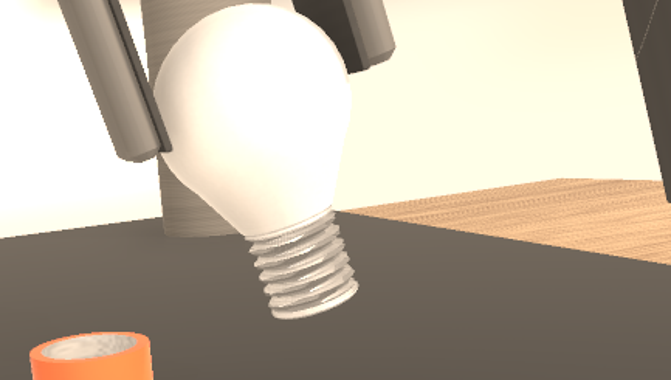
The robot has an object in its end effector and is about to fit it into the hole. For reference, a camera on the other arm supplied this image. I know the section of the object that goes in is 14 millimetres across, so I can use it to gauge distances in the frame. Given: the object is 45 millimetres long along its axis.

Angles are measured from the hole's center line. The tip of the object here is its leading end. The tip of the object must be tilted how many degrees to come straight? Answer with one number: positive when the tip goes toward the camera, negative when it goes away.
+2°
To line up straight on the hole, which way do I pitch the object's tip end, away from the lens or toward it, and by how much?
Toward the lens, 2°
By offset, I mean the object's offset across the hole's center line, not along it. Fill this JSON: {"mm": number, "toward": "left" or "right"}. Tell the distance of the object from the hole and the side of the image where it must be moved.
{"mm": 34.8, "toward": "left"}
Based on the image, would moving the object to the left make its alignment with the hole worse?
No
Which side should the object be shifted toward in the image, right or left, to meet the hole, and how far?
Left, 34.8 mm
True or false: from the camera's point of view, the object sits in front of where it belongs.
False
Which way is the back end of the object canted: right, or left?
It's canted left.
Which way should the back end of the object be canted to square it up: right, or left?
It should be canted right.
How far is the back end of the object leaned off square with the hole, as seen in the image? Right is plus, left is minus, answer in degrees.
-15°
